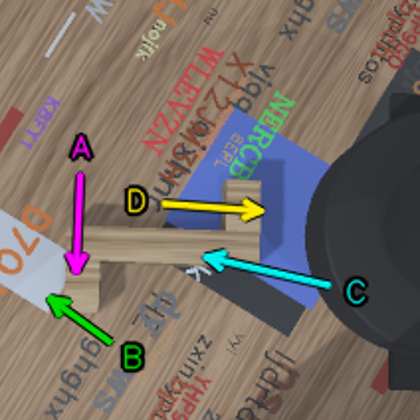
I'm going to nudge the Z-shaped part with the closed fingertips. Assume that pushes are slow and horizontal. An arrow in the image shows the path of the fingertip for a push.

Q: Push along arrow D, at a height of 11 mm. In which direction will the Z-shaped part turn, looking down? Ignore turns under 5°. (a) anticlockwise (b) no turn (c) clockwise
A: c

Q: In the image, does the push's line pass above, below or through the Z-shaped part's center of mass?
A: Above it

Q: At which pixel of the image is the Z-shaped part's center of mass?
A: [162, 247]

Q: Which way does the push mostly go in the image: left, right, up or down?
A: right

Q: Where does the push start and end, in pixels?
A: From [164, 203] to [260, 211]
